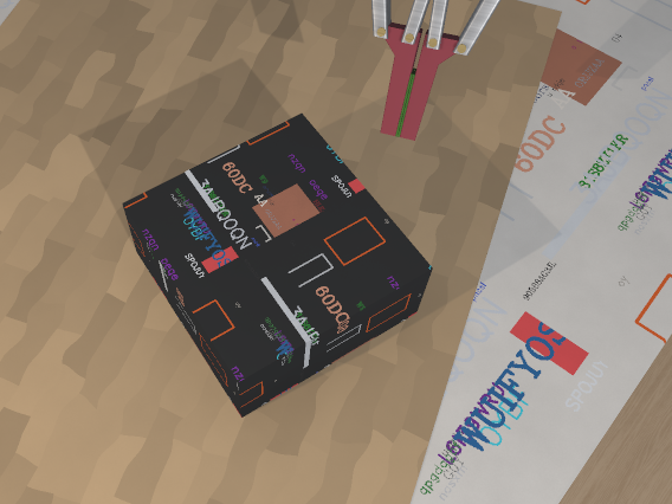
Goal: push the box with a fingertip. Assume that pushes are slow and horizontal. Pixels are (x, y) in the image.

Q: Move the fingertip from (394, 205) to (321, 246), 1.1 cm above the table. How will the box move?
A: It slides along with almost no turn.
